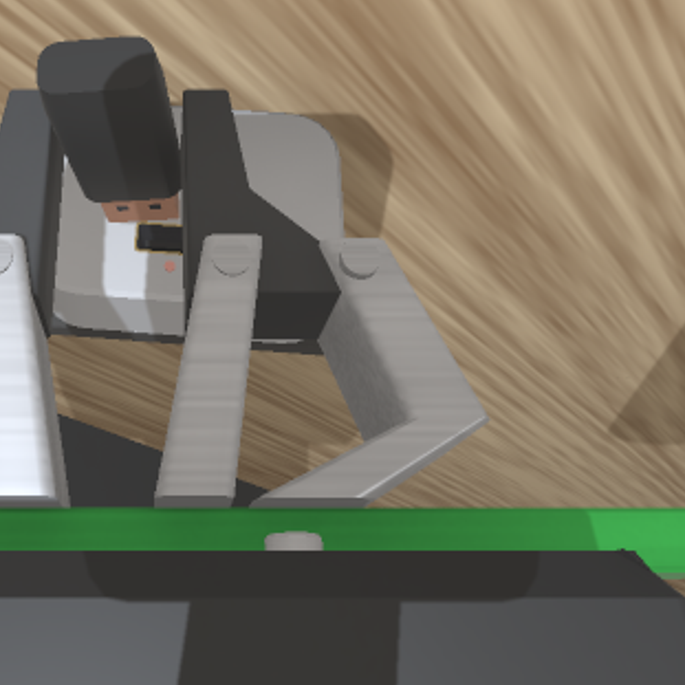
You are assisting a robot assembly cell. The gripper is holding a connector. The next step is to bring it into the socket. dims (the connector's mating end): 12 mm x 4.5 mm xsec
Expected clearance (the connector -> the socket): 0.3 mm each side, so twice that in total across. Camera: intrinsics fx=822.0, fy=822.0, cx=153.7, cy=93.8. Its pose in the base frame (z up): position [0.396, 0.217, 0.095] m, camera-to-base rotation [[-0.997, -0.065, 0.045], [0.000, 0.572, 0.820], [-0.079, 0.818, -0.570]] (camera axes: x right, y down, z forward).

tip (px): [143, 209]
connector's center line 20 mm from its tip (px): [125, 153]
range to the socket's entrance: 15.3 cm
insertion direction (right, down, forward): [0.00, 0.57, 0.82]
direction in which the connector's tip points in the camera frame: [0.13, 0.53, 0.84]
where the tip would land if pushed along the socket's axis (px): [144, 243]

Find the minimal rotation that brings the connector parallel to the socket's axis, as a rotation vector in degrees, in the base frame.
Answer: [3, 0, -7]

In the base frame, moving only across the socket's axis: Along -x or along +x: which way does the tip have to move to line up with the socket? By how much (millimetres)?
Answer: -x, 4.9 mm

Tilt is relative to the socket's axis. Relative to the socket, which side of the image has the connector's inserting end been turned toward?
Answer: Right

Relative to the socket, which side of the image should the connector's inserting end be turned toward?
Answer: Left

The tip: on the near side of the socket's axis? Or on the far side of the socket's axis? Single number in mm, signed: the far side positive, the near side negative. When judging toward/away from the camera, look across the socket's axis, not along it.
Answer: -0.9

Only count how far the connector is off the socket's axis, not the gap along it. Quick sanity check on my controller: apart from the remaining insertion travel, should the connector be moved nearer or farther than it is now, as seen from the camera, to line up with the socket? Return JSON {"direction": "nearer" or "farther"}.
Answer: {"direction": "farther"}

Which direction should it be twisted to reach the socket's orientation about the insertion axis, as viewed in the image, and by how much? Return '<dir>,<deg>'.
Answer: clockwise,5

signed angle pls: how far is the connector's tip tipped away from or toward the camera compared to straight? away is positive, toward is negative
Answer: +3°

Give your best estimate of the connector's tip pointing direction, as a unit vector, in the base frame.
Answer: [-0.13, 0.99, -0.05]
